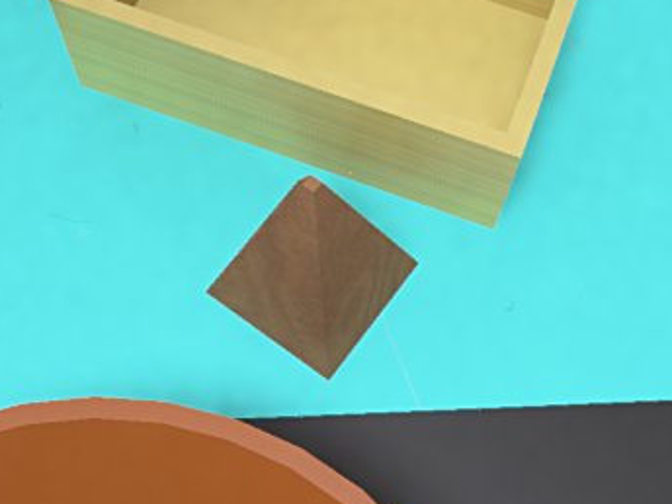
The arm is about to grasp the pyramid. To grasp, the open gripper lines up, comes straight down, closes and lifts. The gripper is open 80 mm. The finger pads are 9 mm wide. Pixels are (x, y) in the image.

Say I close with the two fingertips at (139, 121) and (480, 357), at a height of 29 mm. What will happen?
It's held firmly, and lifts cleanly.
